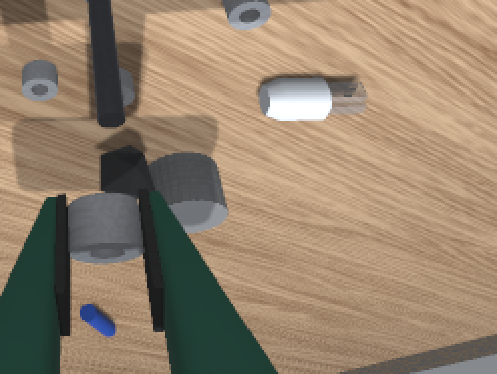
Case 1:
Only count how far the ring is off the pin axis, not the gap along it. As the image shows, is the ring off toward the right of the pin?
No

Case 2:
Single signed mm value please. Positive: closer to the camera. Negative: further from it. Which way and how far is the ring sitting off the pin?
-3

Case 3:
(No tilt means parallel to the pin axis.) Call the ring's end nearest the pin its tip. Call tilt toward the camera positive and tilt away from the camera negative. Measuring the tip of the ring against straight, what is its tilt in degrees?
+6°

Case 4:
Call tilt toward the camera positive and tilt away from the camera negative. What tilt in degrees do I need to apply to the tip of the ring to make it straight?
-6°

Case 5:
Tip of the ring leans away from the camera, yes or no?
No
